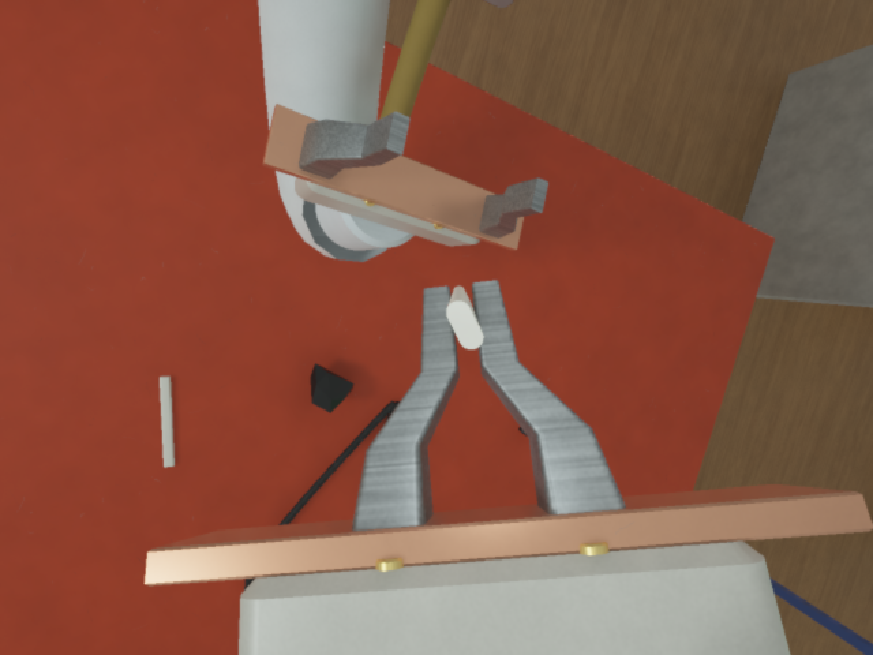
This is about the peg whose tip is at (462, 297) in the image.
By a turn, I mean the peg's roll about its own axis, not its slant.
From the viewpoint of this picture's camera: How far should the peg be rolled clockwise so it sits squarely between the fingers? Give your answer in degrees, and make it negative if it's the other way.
21
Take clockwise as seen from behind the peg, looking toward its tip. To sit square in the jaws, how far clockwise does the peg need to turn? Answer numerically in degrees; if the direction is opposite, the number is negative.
21
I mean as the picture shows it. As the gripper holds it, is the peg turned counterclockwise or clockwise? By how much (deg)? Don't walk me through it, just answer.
counterclockwise, 21 deg
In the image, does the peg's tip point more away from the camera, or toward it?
away
